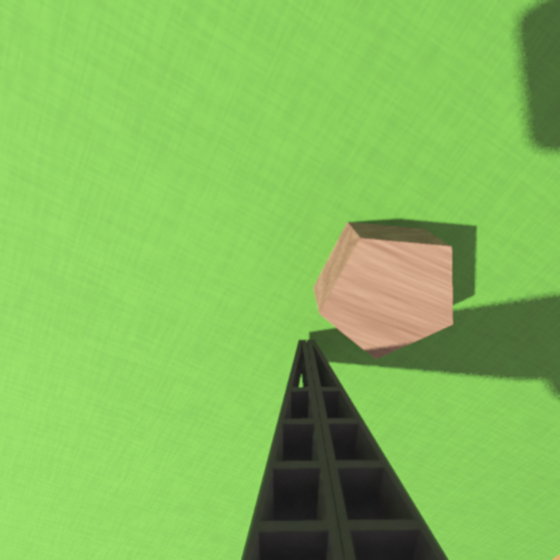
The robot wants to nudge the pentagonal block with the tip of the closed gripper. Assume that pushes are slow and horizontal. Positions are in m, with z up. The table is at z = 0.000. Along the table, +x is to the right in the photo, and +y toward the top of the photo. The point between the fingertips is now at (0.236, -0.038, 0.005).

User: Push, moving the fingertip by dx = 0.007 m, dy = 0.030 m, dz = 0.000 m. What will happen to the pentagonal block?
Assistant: It slides, and turns clockwise by about 35° (seen from above).
